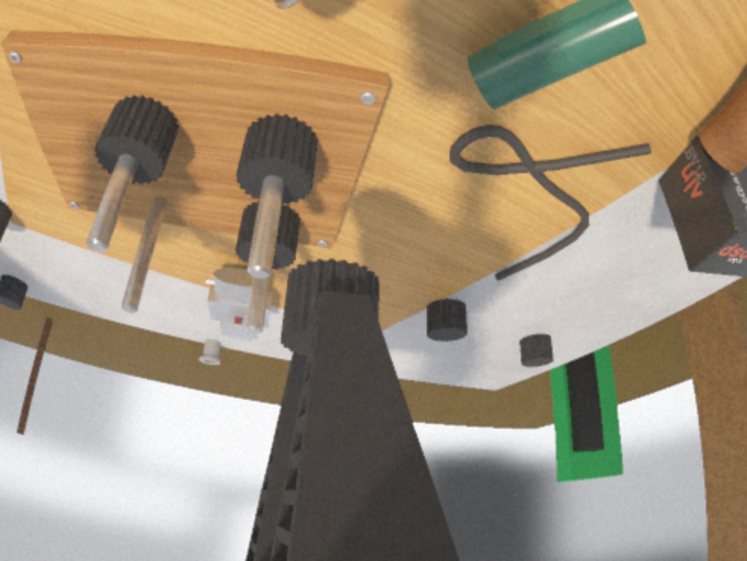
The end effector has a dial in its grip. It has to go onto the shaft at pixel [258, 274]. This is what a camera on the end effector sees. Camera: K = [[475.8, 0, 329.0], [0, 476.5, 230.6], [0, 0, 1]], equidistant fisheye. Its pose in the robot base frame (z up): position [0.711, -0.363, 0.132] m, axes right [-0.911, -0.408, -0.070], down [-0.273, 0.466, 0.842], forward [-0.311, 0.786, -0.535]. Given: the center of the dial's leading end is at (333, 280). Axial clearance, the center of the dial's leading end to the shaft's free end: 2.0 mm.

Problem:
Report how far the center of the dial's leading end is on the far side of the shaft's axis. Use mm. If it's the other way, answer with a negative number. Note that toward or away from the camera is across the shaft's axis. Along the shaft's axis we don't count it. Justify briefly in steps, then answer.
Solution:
Leading end at (333, 280), shaft at (258, 274)
Gap along the axis ≈ 2.0 mm
Pushed straight on, it lands at (334, 274)
Its miss has a component of 8.4 px to the near side
Scale that way ≈ 1.54 px/mm
Offset = 8.4 / 1.54 = 5.5 mm
Answer: -5.5
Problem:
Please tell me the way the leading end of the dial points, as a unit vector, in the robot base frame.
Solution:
[0.00, 0.00, -1.00]
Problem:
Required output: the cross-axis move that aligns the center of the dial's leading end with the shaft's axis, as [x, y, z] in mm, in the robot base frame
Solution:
[19.2, 11.8, 0.0]
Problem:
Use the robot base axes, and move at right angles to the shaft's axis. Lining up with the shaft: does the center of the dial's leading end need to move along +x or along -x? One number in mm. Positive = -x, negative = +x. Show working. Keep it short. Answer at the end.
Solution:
Move right ≈ -21.9 mm, along [-0.95, -0.30, 0.00]
Move to the far side ≈ 5.4 mm, along [-0.30, 0.95, 0.00]
x: -21.9 × -0.95 + 5.4 × -0.3 = 19.2 mm
Answer: -19.2
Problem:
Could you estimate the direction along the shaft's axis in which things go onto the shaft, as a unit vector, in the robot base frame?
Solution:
[0.00, 0.00, -1.00]
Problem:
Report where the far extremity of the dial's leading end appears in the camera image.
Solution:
(328, 298)
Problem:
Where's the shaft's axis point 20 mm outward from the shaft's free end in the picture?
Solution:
(249, 337)
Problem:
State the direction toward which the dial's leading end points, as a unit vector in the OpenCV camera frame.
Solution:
[0.07, -0.84, 0.54]
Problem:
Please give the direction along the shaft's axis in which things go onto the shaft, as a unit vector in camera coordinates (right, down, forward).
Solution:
[0.07, -0.84, 0.54]
